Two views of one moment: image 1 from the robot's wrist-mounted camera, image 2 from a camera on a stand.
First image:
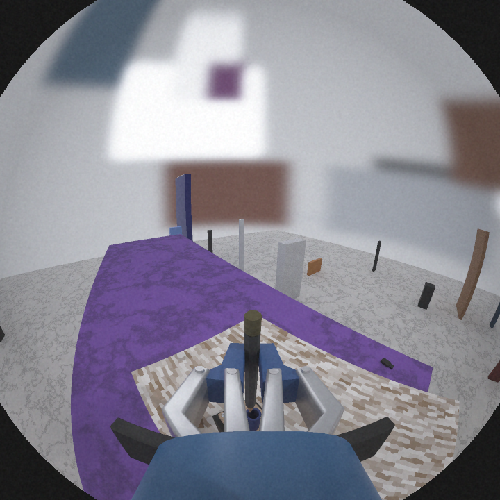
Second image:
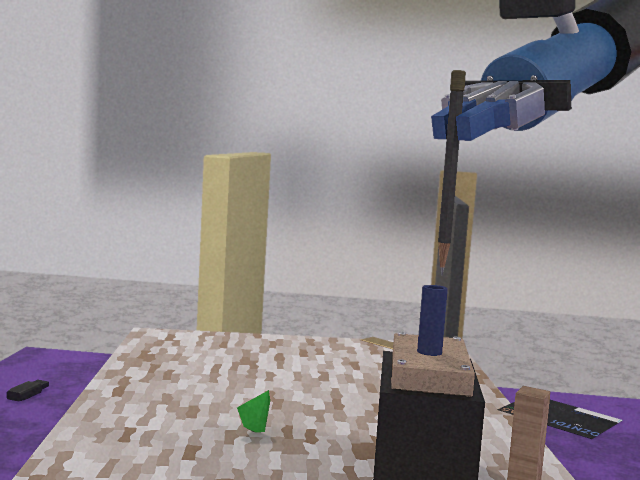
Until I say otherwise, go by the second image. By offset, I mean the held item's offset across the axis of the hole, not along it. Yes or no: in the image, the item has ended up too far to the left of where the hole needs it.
No
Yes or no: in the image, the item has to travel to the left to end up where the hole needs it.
Yes
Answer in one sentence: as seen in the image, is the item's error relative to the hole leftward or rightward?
Its error is rightward.
